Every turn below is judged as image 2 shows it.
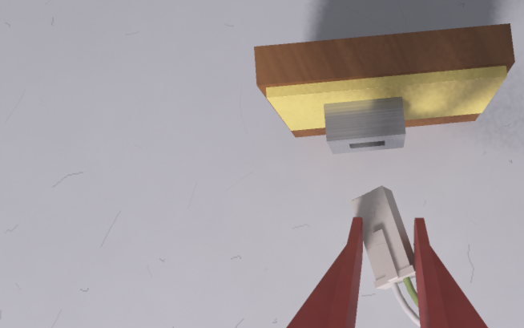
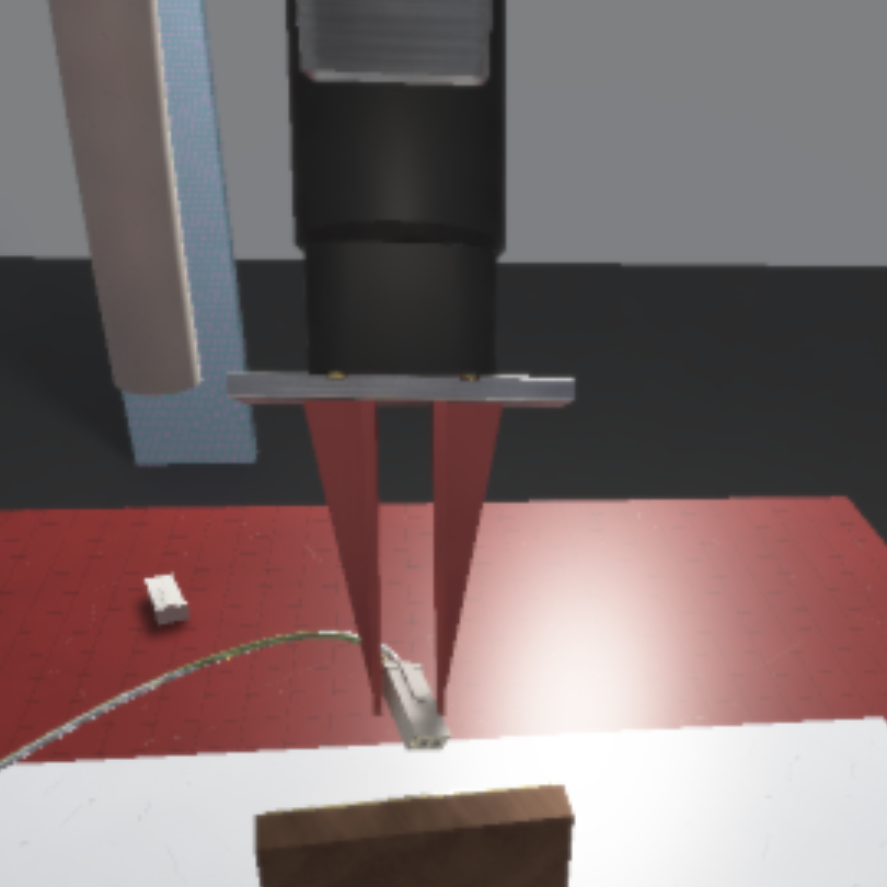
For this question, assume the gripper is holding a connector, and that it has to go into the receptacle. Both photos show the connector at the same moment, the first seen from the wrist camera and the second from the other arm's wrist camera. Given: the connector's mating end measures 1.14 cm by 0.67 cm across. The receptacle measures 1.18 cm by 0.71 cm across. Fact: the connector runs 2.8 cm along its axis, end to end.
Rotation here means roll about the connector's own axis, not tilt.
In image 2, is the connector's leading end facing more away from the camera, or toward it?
Toward

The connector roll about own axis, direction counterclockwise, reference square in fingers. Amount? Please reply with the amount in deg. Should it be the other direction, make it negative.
-26
